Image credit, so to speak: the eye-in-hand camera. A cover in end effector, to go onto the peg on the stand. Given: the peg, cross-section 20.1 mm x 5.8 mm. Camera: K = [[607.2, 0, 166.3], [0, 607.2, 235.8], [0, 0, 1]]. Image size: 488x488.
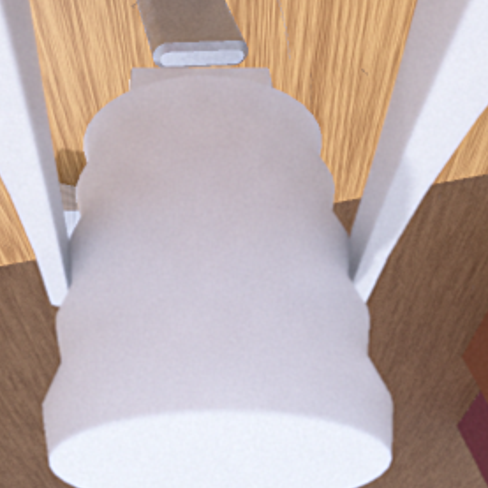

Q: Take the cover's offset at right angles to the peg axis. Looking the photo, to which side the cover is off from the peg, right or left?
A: Left

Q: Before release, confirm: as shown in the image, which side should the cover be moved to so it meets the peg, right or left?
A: Right

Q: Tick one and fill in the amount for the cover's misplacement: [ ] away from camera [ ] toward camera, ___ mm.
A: Toward camera, 4.0 mm

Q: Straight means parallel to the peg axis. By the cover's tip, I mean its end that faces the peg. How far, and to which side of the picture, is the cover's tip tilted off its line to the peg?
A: 9.4° to the right

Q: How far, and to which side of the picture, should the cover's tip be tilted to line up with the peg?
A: 9.4° to the left

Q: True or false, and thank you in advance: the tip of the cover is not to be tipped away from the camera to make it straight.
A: True

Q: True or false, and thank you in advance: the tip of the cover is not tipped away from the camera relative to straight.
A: False

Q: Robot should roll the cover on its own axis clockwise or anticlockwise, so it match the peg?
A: clockwise

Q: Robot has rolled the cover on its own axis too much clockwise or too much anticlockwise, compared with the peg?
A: anticlockwise

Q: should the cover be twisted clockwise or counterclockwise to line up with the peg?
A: clockwise
